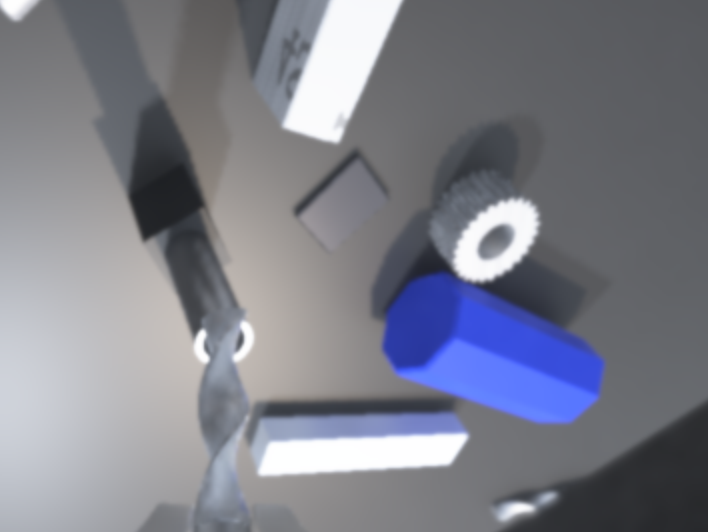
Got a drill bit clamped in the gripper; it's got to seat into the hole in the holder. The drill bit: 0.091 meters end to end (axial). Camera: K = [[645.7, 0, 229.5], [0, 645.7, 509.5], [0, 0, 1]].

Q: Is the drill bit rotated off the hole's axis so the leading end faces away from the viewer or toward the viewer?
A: toward
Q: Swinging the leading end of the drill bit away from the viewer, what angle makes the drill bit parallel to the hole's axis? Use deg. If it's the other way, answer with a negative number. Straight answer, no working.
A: 5
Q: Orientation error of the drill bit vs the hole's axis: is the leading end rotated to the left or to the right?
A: right
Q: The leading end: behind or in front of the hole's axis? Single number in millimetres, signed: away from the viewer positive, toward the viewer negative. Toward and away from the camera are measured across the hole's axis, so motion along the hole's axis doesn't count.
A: -14.6
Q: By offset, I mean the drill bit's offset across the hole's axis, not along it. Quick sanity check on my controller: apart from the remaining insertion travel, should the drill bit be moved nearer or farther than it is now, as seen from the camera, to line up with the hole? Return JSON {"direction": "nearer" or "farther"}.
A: {"direction": "farther"}
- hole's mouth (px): (224, 342)
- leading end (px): (224, 316)
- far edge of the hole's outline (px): (230, 358)
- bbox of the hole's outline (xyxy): [201, 322, 246, 360]
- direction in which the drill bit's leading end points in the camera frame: [0.00, -0.89, 0.45]
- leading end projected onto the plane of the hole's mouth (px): (213, 290)
